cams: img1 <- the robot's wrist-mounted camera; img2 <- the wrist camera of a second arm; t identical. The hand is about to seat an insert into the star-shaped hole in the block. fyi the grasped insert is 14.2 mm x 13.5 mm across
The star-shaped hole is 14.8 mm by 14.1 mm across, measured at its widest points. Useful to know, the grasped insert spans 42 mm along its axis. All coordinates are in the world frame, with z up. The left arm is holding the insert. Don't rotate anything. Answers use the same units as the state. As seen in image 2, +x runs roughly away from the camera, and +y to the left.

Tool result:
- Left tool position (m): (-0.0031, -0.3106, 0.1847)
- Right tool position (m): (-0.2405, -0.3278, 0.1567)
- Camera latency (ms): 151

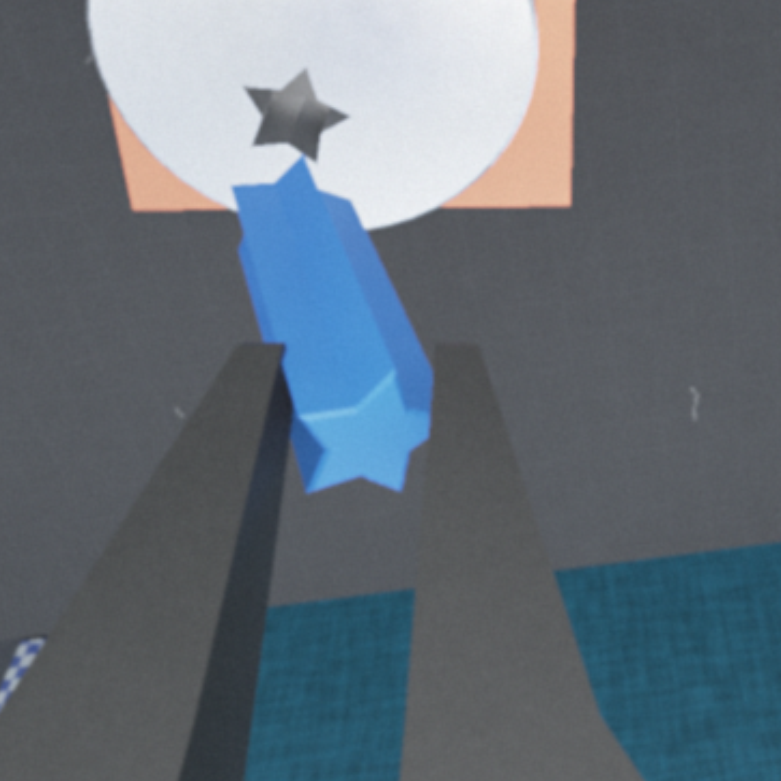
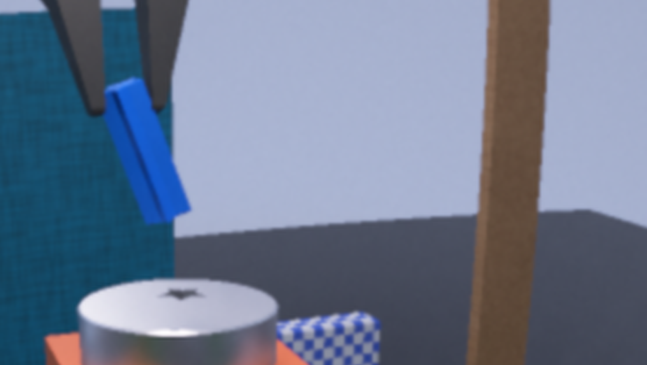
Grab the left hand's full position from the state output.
(-0.0031, -0.3106, 0.1847)
